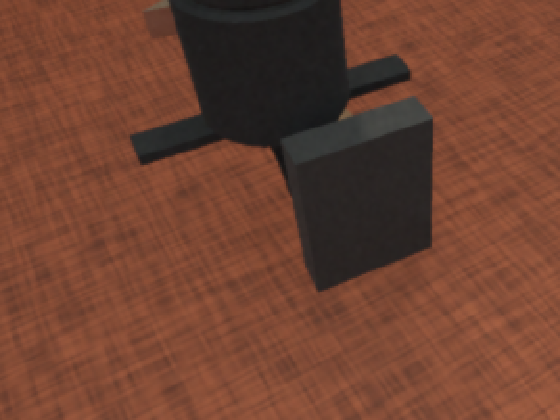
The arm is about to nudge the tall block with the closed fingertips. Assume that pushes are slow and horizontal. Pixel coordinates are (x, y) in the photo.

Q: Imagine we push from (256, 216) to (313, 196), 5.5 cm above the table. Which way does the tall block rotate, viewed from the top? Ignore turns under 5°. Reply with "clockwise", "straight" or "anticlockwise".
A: straight
